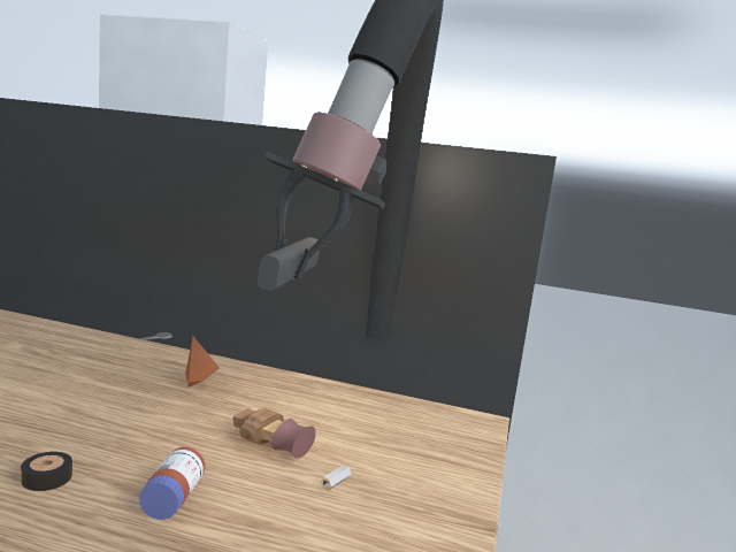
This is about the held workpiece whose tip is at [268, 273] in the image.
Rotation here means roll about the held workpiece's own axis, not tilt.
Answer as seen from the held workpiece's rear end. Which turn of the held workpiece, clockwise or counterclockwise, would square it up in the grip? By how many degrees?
counterclockwise, 9°
